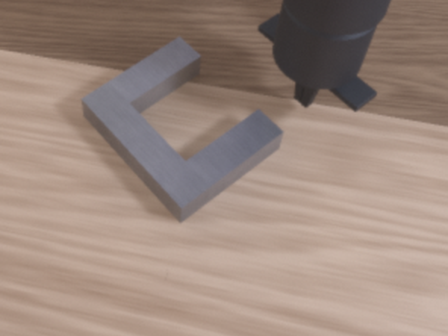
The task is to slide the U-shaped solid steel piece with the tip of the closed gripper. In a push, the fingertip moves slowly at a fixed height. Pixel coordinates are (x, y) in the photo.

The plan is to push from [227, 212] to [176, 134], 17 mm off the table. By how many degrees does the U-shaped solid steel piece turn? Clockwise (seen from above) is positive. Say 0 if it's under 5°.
0

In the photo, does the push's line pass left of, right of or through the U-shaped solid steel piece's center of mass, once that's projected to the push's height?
Through it

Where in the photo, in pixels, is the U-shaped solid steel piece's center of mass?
[170, 129]

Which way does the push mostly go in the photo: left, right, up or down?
up
